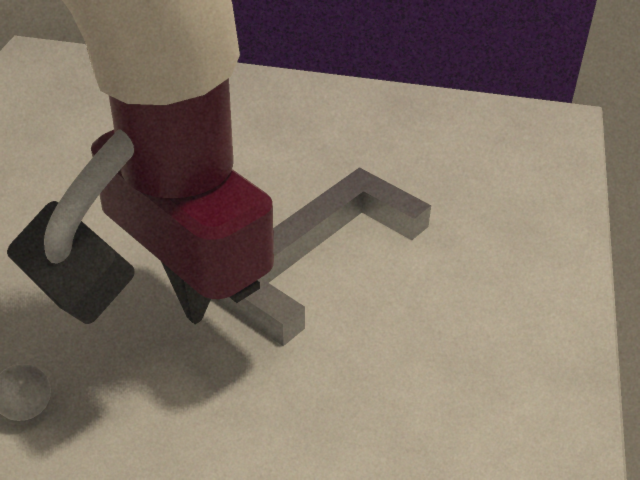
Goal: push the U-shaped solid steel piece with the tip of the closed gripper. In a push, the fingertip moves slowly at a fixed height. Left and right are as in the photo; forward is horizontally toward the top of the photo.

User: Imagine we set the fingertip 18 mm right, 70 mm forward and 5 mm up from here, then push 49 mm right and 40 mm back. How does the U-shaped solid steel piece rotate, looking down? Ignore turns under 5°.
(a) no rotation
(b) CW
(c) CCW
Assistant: c
